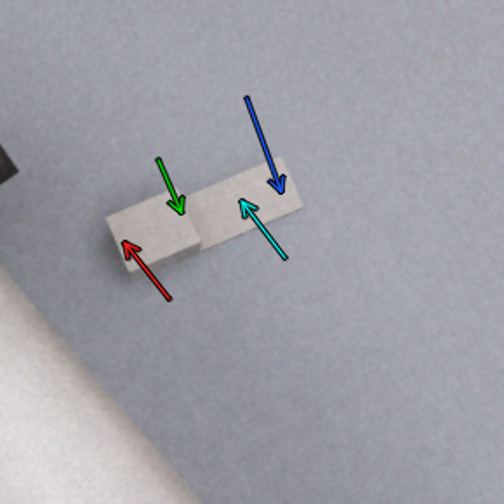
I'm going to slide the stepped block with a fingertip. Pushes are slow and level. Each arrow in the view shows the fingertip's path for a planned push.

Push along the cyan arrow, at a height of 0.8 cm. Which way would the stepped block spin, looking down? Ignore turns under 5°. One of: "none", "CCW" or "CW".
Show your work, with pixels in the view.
The push goes from [285, 258] to [241, 201].
In the view, it goes mostly up.
The center of mass is at [174, 228]. Projected to the push's height, it's at [175, 232].
The push's line passes right of the center of mass.
Pushing up, right of the center of mass, turns it counterclockwise.
Answer: CCW
